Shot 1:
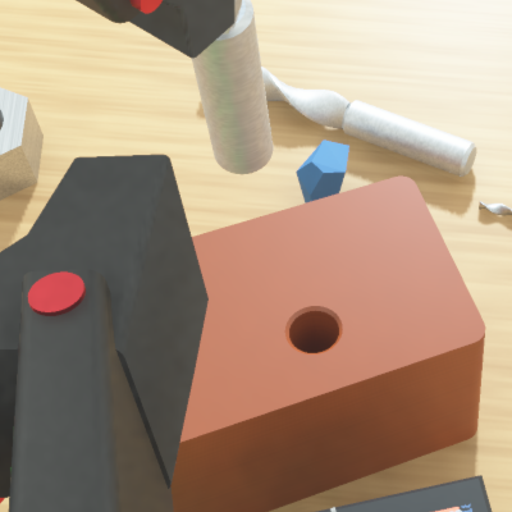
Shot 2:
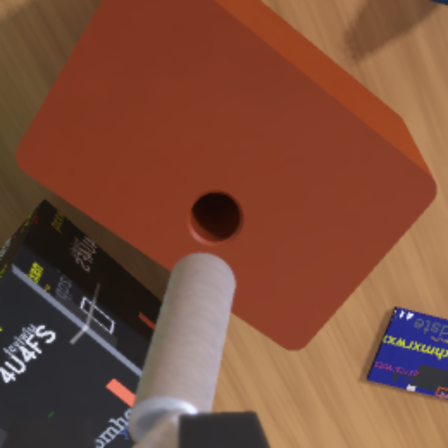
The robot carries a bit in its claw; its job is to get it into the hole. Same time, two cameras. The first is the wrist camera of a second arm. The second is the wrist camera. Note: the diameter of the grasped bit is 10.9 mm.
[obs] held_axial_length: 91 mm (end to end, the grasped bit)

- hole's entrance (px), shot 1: (313, 329)
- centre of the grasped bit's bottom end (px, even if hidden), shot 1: (243, 152)
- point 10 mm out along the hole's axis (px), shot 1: (310, 305)
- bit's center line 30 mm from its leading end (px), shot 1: (225, 51)
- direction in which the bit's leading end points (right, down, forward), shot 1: [-0.07, 0.46, 0.88]
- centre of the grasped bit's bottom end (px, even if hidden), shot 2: (203, 279)
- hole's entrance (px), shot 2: (215, 218)
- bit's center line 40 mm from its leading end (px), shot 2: (167, 429)
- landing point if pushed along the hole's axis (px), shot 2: (211, 174)
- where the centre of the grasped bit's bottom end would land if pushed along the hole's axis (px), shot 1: (276, 312)
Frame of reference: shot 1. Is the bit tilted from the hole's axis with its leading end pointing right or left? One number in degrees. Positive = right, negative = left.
-1
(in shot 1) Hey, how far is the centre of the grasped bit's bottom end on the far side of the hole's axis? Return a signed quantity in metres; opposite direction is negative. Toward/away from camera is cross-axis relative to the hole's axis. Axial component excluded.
+0.0063
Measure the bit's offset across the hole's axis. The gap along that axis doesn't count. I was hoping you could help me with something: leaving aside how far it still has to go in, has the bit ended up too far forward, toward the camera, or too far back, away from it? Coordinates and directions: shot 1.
back
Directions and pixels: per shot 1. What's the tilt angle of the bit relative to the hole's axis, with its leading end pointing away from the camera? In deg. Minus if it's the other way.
+8
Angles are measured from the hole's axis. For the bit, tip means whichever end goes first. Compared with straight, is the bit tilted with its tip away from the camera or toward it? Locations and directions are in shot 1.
It's tilted with its tip away from the camera.
